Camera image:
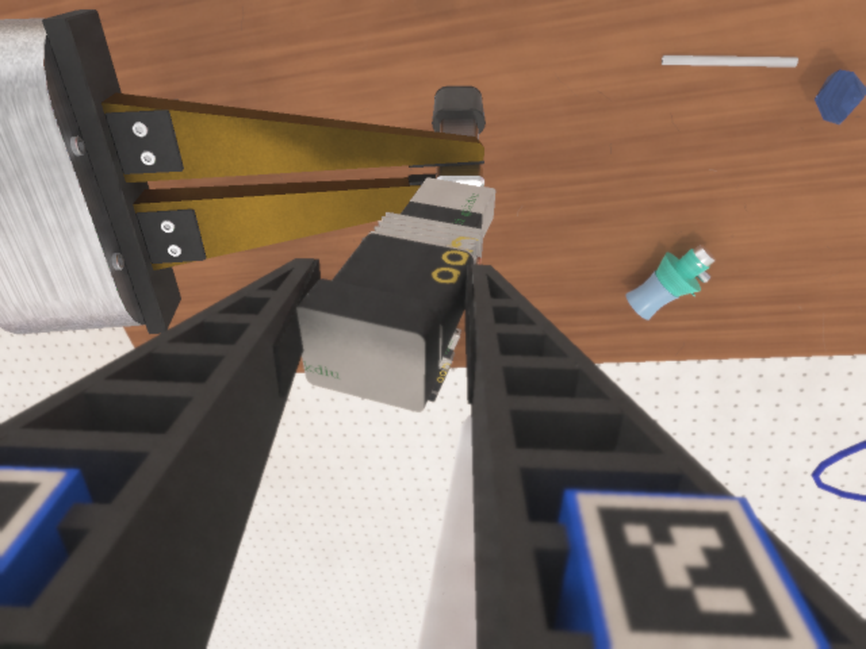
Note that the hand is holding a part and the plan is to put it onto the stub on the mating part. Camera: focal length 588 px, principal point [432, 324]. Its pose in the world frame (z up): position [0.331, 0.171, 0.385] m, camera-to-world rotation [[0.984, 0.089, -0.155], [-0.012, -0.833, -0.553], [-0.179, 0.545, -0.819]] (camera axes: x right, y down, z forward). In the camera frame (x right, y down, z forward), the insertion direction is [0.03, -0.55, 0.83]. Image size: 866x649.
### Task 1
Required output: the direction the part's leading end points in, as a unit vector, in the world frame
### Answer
[0.14, 0.10, -0.98]
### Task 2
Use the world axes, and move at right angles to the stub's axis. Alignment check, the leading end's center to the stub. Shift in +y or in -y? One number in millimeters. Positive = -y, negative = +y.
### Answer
1.6
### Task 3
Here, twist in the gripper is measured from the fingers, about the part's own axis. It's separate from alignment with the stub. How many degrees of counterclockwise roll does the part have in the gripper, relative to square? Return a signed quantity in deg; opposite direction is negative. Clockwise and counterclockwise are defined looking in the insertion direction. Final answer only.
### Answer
0.3
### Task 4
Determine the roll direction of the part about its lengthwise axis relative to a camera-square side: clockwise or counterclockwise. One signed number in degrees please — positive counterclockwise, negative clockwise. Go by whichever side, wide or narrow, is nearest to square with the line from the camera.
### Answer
25.4
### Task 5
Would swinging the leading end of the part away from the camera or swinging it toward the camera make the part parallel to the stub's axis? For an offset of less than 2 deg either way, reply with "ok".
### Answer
away
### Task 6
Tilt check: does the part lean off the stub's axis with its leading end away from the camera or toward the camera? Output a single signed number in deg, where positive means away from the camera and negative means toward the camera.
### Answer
-5.7
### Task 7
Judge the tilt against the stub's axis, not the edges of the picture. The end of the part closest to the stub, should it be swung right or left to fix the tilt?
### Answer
It should be swung left.
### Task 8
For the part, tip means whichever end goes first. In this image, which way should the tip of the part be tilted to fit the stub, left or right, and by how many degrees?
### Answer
Left, 16.6 degrees
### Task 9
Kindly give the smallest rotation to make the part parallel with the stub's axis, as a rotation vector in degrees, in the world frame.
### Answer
[-6, 16, 1]
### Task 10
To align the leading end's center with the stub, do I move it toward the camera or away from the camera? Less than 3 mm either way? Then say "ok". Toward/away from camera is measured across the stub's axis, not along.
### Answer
ok
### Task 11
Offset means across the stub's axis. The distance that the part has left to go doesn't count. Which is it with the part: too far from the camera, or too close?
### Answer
Too close to the camera, 1.6 mm.
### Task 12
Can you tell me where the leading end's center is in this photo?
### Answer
[460, 198]
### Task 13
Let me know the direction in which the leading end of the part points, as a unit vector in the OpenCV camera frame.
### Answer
[0.31, -0.61, 0.73]
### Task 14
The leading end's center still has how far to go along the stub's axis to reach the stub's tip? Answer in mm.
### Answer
15.1 mm
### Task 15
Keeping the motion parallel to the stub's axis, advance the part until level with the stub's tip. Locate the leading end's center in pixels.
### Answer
[459, 179]
